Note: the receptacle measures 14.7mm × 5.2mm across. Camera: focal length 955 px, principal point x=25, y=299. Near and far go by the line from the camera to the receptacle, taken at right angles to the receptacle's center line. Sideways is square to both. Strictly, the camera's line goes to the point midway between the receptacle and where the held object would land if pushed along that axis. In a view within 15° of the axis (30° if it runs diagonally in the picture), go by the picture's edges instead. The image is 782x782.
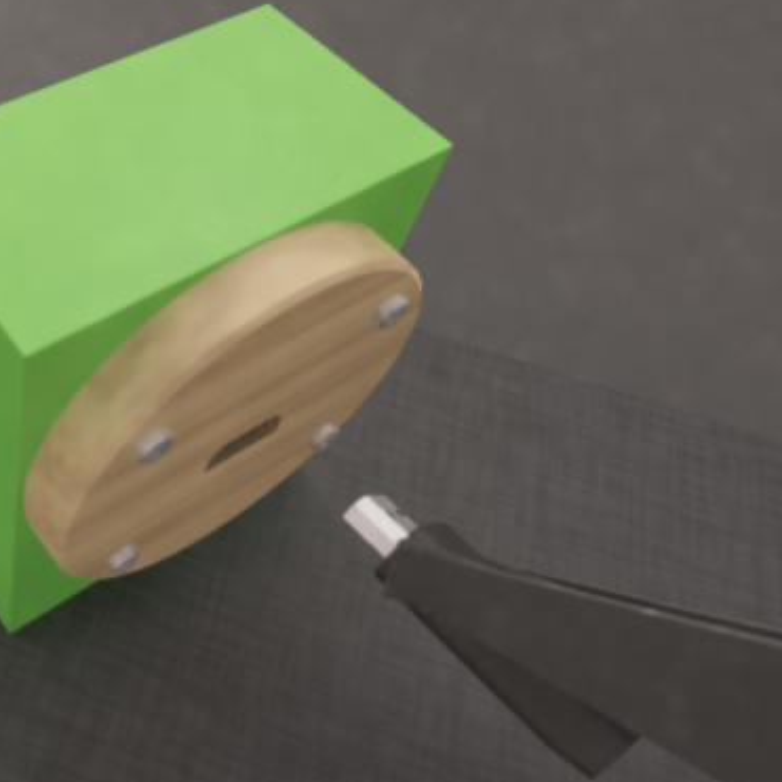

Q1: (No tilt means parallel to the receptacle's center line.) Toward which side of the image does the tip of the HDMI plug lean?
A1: Left

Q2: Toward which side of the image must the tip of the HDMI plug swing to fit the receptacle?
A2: Right

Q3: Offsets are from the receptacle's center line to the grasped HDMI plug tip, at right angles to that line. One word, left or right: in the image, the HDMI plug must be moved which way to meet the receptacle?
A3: left

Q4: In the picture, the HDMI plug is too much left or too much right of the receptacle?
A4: Too much right

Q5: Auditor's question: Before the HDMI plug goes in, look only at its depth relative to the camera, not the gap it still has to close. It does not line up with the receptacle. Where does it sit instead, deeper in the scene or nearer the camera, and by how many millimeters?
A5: Nearer the camera, 2.8 mm
